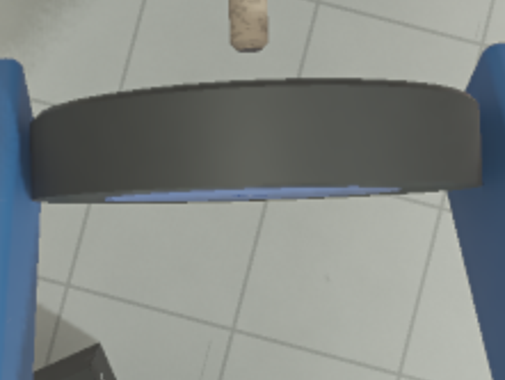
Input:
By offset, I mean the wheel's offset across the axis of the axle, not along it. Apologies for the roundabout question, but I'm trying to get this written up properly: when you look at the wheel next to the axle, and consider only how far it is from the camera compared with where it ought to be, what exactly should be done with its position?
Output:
Move it closer to the camera
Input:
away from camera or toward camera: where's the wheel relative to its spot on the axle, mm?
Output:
away from camera, 3.4 mm
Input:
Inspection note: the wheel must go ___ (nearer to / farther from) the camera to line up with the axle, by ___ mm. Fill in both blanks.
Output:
Nearer to, 3.4 mm
